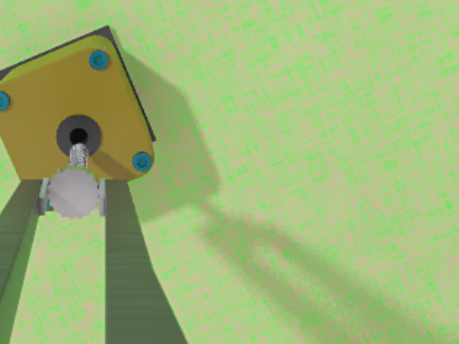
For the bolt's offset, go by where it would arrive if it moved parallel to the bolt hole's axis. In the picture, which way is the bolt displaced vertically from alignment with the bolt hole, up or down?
Down
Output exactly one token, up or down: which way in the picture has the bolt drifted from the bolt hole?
down
